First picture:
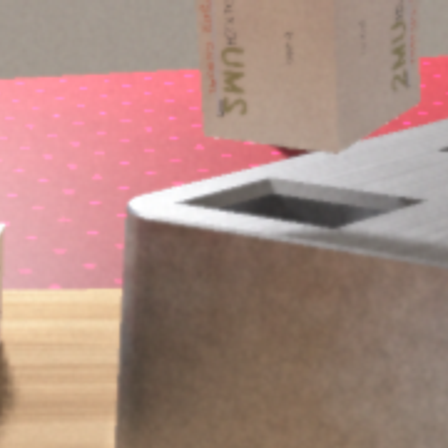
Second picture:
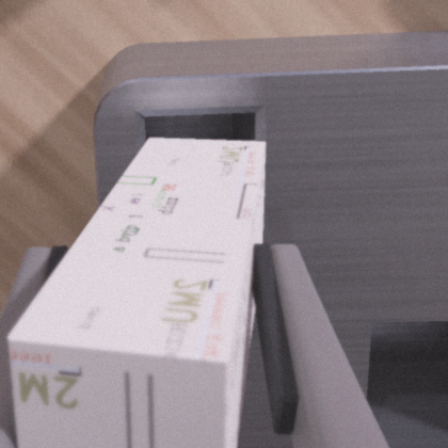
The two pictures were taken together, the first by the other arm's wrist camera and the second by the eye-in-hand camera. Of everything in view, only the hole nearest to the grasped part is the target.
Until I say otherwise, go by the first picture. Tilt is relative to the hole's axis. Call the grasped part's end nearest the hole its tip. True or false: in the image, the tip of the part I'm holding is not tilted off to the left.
True
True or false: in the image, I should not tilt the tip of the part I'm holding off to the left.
False
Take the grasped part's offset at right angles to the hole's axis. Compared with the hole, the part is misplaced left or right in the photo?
Right
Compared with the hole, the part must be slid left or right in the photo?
Left
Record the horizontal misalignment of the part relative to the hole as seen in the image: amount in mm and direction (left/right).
1 mm right
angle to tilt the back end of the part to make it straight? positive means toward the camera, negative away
-10°
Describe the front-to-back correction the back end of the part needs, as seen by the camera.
Leaning away from the camera
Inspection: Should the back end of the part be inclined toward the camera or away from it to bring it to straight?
The back end should be inclined 10° away from the camera.
